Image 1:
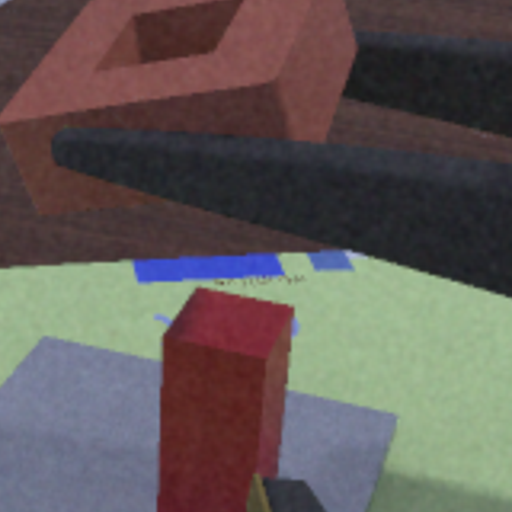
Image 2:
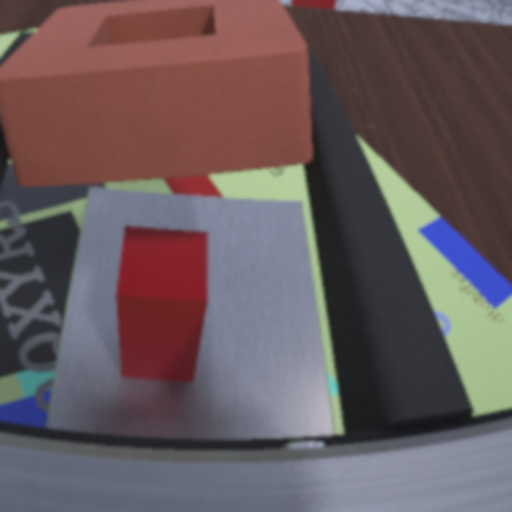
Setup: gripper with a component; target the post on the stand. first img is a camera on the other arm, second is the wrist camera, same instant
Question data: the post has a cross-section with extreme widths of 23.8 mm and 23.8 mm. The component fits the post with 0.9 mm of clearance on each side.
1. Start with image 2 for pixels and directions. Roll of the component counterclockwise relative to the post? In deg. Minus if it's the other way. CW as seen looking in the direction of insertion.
+1
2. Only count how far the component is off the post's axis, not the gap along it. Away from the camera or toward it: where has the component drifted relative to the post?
Away from it
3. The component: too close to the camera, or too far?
Too far
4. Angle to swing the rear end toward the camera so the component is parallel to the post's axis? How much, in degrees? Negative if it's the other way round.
+17
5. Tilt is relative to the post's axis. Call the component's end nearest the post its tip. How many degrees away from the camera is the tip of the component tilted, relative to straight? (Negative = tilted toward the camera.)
-17°
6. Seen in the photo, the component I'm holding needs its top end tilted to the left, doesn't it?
No
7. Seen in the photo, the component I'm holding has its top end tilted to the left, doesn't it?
Yes
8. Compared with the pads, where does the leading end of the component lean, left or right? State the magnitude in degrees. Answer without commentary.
Right, 11 degrees
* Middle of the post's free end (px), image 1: (230, 320)
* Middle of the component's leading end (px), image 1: (204, 125)
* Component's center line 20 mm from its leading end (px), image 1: (173, 41)
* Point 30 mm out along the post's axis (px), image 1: (237, 199)
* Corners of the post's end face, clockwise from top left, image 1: (196, 286), (294, 306), (266, 358), (162, 336)
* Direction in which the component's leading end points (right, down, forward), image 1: [0.35, 0.72, 0.60]
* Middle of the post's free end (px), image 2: (164, 262)
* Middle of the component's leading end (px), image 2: (167, 117)
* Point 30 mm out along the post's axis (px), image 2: (168, 189)
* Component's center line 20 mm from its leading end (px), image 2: (156, 33)
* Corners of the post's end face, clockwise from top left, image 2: (124, 225), (208, 231), (207, 301), (115, 294)
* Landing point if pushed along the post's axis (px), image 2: (160, 240)
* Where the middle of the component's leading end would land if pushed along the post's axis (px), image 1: (197, 317)
